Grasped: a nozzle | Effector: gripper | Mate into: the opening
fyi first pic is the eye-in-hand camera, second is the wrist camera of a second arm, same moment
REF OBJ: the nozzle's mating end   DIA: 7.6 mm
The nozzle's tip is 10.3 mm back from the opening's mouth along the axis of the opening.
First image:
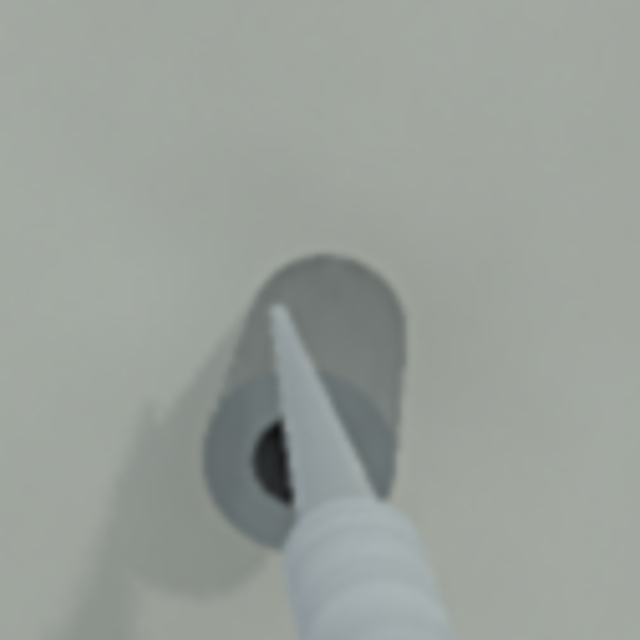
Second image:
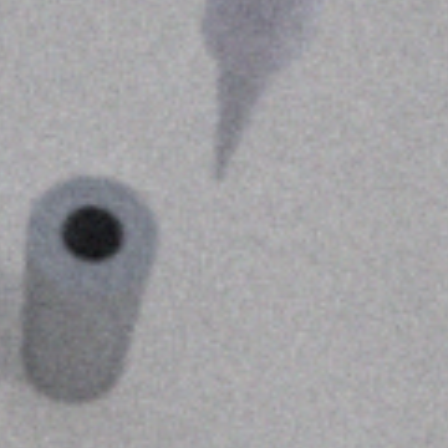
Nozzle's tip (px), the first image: [277, 311]
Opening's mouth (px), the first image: [299, 462]
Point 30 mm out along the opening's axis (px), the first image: [277, 558]
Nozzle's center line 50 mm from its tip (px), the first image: [347, 546]
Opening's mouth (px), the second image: [92, 233]
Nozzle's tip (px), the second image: [218, 177]
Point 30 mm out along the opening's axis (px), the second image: [108, 132]
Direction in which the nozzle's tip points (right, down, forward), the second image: [0.08, 0.25, 0.96]
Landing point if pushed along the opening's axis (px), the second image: [207, 209]
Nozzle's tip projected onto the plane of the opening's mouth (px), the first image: [285, 287]

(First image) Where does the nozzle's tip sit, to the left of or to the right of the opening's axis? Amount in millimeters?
Left, 5.9 mm

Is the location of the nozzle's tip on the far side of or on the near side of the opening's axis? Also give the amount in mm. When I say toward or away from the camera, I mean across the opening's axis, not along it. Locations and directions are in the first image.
Near side, 17.5 mm

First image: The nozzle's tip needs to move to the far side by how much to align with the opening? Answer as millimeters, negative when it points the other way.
+17.5

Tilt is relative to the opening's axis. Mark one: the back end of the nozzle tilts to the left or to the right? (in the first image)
right

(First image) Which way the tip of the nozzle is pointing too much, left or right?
It points too much to the left.

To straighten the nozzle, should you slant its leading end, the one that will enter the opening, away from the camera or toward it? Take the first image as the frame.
away

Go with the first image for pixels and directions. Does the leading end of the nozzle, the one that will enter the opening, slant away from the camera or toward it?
toward

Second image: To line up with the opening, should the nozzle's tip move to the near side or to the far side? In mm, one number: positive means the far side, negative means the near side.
-9.1

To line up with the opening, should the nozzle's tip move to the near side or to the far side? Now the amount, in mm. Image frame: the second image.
Near side, 9.1 mm
